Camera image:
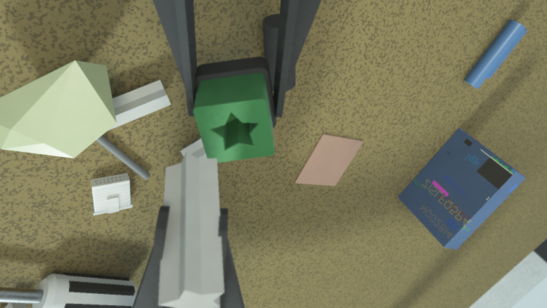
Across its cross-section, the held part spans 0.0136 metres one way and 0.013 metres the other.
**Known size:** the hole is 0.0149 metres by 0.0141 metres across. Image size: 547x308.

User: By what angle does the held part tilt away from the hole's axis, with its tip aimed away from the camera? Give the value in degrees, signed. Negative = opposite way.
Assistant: -9

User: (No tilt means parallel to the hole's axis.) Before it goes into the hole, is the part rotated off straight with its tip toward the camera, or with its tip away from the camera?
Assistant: It's rotated with its tip toward the camera.

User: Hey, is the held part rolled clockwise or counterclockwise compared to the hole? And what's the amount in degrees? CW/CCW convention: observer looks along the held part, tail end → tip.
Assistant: counterclockwise, 1°

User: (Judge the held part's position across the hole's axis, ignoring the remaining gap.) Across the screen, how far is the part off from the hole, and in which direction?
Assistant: 11 mm to the left

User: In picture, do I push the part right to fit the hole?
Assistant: Yes

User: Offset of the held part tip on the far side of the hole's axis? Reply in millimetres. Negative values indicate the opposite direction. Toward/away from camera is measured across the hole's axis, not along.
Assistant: -2

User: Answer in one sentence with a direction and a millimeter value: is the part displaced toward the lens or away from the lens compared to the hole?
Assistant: It is displaced 2 mm toward the lens.

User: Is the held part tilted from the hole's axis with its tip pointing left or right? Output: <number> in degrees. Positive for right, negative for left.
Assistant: -7

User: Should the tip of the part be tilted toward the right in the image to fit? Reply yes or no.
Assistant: yes

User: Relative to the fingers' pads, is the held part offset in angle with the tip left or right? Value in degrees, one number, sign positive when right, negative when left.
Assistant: -6
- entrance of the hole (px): (235, 132)
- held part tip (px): (193, 167)
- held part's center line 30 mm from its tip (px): (194, 281)
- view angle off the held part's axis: 54°
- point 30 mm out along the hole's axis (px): (232, 208)
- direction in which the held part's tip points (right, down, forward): [-0.15, -0.71, 0.69]
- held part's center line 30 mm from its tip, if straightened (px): (177, 269)
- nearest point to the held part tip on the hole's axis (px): (233, 175)
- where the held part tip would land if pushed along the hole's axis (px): (200, 125)
